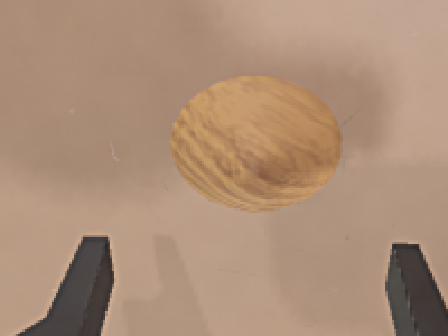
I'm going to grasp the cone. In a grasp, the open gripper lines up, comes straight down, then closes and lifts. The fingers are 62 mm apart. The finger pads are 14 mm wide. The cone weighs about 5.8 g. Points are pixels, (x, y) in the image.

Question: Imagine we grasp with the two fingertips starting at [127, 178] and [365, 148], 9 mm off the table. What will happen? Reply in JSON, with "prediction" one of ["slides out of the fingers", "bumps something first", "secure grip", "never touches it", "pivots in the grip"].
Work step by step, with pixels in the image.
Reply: Way in: clear.
The fingers overlap it by 6 mm from their tips.
They meet a corner or a slope.
That's too steep for friction to hold.
Answer: {"prediction": "slides out of the fingers"}
